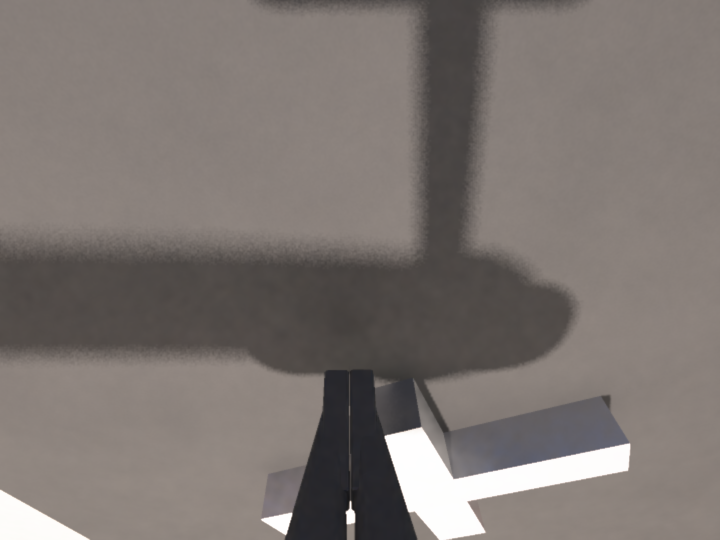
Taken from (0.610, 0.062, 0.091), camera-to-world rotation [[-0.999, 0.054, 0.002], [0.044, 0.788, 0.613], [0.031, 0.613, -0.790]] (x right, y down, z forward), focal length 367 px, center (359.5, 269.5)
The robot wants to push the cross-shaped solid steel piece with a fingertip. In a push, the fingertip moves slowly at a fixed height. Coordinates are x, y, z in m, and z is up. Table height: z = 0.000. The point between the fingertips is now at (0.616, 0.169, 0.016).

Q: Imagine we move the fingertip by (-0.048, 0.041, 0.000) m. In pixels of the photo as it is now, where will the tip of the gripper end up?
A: (472, 437)

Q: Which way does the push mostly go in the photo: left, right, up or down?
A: right

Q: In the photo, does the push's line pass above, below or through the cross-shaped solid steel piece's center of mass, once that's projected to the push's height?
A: Above it

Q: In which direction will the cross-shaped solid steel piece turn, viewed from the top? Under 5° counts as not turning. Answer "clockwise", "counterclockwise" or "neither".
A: clockwise
